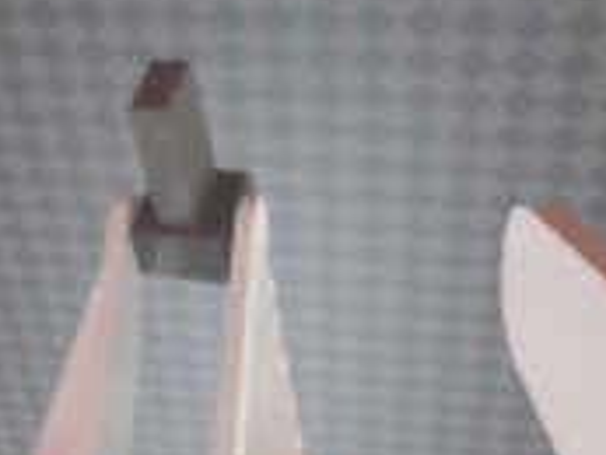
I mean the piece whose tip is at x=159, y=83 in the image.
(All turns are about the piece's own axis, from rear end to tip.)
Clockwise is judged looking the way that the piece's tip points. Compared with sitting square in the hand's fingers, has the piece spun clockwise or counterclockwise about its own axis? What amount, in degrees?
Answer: counterclockwise, 8°
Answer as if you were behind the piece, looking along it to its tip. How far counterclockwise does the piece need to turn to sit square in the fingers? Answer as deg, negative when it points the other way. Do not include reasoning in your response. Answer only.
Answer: -8
